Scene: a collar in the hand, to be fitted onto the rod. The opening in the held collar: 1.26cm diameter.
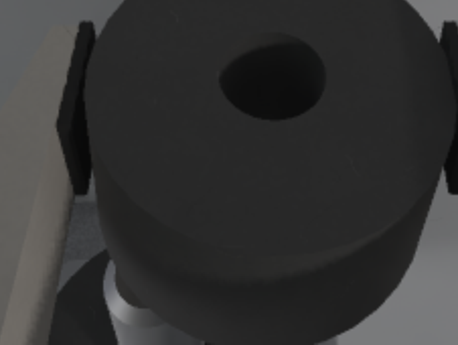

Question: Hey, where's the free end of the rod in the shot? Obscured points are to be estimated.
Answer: (148, 272)
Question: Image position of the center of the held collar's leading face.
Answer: (262, 177)
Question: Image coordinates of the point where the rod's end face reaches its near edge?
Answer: (150, 308)
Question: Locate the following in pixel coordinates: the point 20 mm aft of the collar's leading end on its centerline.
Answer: (271, 82)
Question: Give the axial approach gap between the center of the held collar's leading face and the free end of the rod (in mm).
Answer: 2 mm
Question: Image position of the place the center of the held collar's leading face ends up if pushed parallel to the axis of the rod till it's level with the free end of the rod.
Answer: (262, 184)
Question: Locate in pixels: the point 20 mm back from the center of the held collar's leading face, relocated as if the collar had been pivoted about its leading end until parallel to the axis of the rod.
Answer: (261, 89)
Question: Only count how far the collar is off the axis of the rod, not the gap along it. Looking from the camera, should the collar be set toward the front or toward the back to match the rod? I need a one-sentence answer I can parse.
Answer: It should be set toward the front.
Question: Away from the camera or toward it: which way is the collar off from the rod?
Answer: away
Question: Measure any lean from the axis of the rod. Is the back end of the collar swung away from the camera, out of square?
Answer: Yes
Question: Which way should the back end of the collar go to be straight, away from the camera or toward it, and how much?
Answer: Toward the camera, 3 degrees.
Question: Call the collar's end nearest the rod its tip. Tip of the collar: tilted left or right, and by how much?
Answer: Left by 4°
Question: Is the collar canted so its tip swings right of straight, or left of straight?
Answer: Left
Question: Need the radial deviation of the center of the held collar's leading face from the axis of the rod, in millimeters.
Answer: 18 mm
